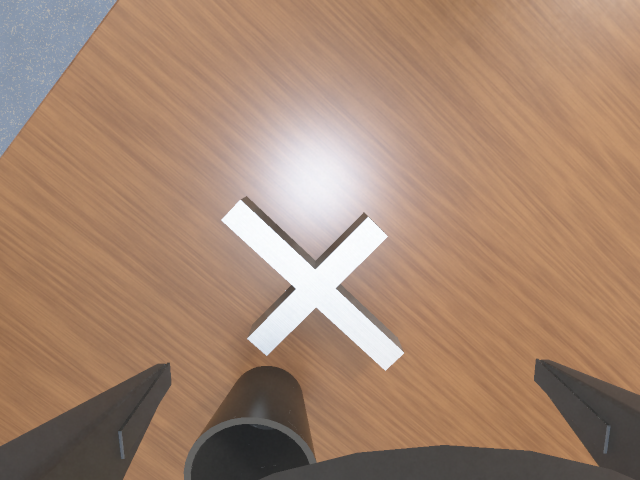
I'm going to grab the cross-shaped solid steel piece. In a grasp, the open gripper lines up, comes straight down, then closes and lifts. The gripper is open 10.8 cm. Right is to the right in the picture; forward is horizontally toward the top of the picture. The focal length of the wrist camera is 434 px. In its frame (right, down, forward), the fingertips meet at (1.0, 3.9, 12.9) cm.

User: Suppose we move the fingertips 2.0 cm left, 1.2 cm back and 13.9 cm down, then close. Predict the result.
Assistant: It's held firmly, and lifts cleanly.
